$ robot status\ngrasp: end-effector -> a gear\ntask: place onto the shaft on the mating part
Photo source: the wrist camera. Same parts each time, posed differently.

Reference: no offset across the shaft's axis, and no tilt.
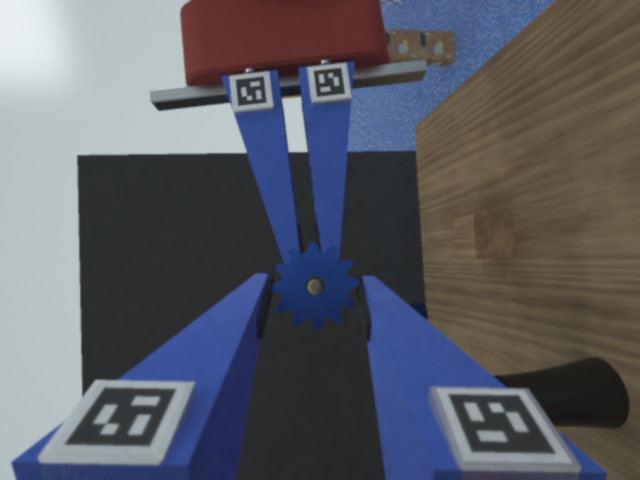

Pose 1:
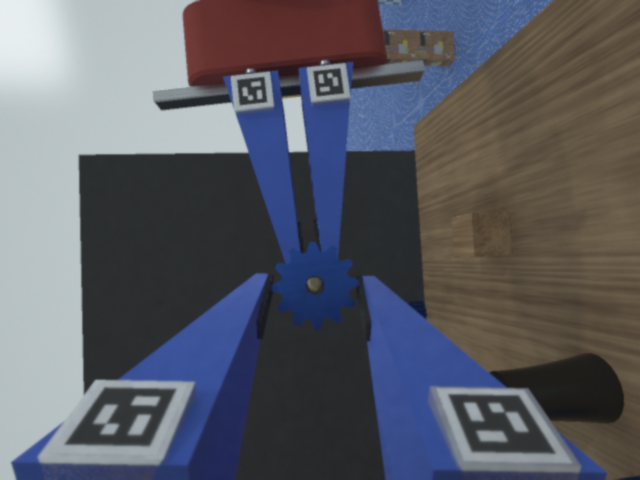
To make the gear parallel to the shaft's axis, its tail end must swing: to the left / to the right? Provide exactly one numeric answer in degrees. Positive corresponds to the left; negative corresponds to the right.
1
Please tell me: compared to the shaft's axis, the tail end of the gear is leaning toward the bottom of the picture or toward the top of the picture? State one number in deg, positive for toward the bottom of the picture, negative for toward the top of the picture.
-1
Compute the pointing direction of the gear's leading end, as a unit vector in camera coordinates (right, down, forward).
[-0.02, 0.13, 0.99]
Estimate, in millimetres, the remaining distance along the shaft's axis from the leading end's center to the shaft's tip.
Can't tell exactly from nearly end-on: probably 4 to 23 mm. A look from the side would help.

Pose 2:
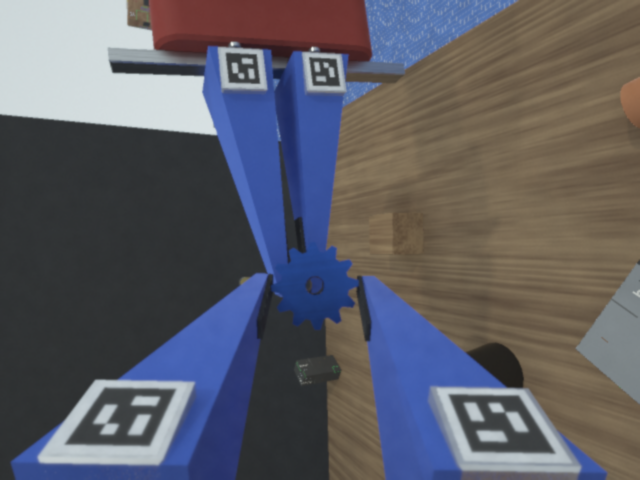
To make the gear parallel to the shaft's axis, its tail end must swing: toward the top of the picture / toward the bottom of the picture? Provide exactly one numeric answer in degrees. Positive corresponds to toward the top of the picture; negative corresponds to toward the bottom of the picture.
-1
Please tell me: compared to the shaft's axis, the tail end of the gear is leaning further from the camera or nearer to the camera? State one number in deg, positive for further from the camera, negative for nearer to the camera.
-18
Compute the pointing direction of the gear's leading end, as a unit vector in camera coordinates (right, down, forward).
[-0.01, 0.12, 0.99]
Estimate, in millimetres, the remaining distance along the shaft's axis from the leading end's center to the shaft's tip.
5 mm

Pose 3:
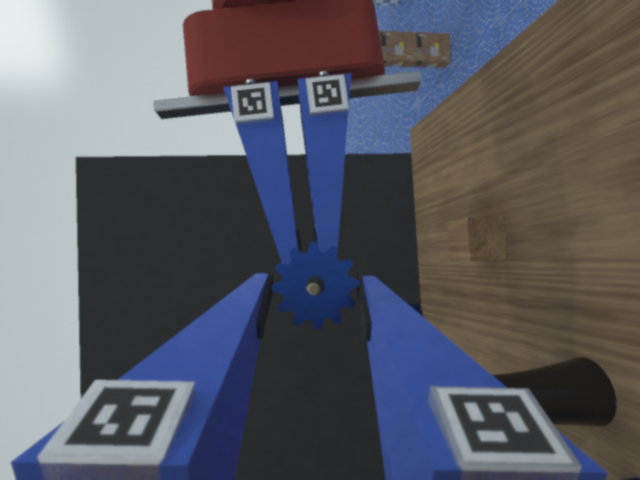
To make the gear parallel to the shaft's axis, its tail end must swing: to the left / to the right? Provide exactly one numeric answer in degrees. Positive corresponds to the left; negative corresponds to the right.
2
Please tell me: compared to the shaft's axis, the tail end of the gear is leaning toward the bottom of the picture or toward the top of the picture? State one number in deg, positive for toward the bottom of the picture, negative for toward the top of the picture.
0
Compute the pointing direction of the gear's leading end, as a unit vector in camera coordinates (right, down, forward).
[-0.06, 0.12, 0.99]
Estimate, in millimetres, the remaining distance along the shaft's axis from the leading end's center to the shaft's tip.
Can't tell exactly from nearly end-on: probably 8 to 27 mm. A look from the side would help.

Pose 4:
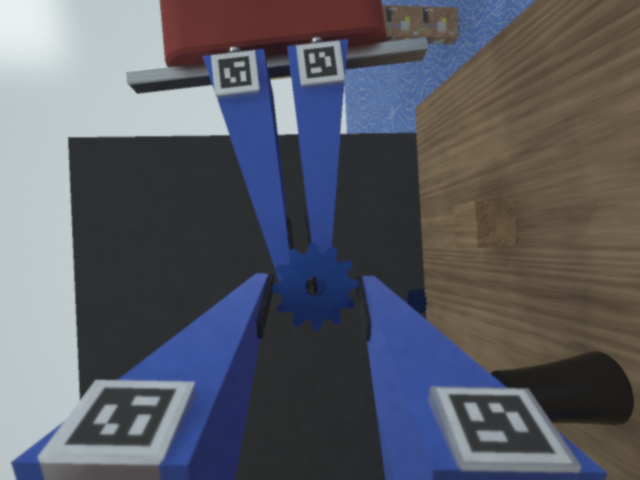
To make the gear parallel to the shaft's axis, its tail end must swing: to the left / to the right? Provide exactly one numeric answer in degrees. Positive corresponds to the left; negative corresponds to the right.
0
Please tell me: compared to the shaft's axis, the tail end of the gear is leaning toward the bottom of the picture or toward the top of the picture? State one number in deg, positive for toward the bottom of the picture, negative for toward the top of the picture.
0
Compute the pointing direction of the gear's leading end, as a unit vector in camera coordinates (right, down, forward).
[-0.01, 0.08, 1.00]
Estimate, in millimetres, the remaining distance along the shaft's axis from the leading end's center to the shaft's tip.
Can't tell exactly from nearly end-on: probably 0 to 7 mm. A look from the side would help.

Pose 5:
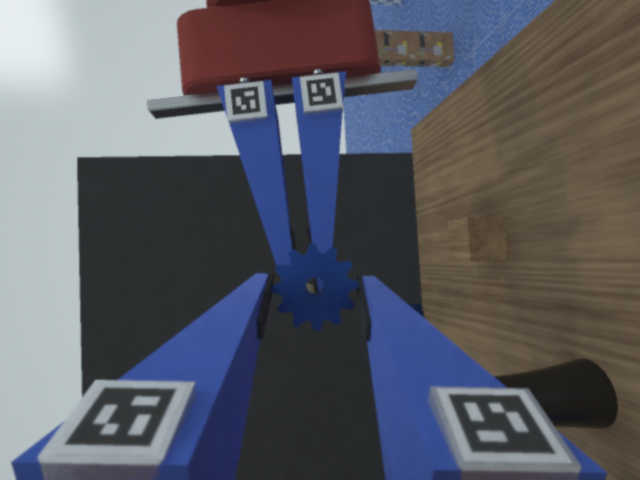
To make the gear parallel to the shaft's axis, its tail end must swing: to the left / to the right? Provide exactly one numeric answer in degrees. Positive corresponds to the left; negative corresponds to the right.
0
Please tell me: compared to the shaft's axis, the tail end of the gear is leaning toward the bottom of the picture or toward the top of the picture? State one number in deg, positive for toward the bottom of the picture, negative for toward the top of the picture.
4
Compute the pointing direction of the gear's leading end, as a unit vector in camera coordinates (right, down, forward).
[-0.01, 0.05, 1.00]
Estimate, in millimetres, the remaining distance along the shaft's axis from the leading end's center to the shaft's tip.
Can't tell exactly from nearly end-on: probably 6 to 25 mm. A look from the side would help.
